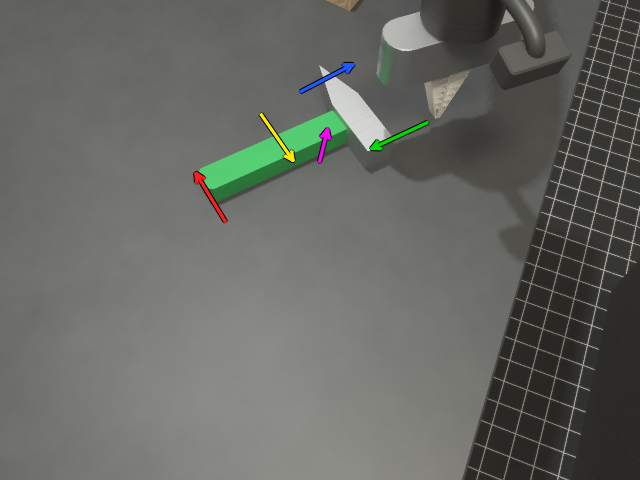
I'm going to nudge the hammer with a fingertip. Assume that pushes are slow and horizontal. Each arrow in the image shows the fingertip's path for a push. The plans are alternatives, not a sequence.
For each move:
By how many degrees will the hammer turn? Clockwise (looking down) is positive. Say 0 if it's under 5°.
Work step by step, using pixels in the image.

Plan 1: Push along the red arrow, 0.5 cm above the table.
Center of mass: (348, 124)
Path: (225, 221) to (196, 173)
Looking along the push, its line passes 15.5 cm left of the center of mass.
Pushing on the left turns it clockwise.
Answer: 15

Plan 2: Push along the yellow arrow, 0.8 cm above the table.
Center of mass: (348, 124)
Path: (261, 114) to (293, 160)
Looking along the push, its line passes 6.7 cm right of the center of mass.
Pushing on the right turns it counterclockwise.
Answer: -24
